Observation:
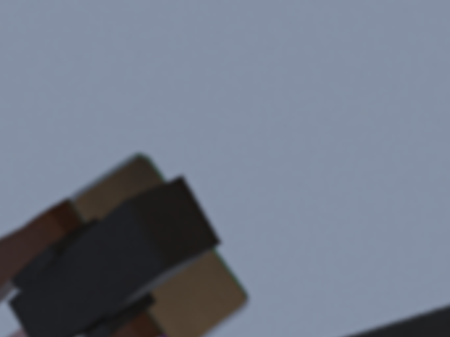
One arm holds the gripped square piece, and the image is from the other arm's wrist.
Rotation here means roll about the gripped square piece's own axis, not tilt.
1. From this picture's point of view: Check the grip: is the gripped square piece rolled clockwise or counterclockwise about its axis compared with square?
clockwise
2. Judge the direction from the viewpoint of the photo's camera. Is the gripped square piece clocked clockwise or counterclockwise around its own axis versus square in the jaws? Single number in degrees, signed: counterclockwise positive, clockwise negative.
-6
